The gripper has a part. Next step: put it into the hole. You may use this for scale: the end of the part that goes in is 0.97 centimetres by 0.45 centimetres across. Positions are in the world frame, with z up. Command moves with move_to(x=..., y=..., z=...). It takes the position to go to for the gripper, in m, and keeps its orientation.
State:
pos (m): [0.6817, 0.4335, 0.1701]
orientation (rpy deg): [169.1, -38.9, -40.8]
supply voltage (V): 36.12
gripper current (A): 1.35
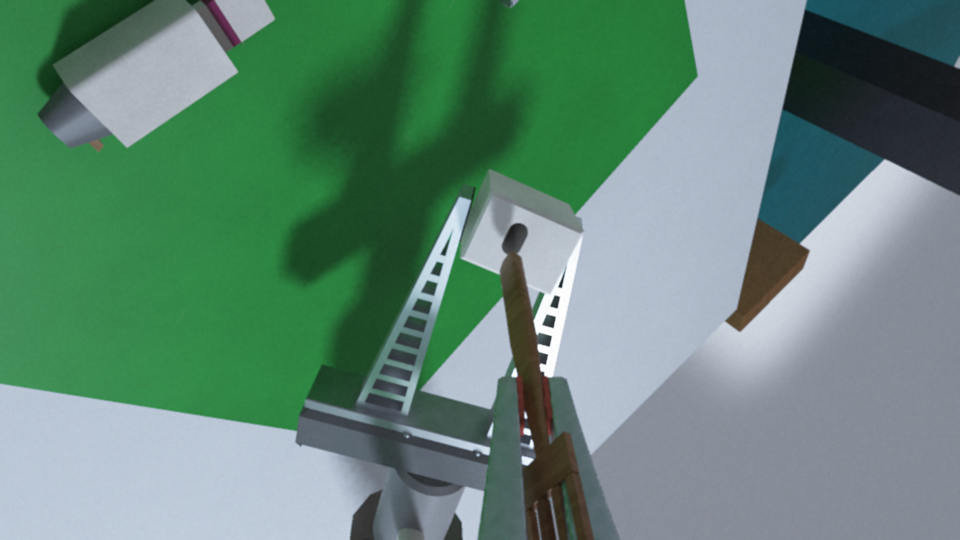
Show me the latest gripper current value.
1.35 A
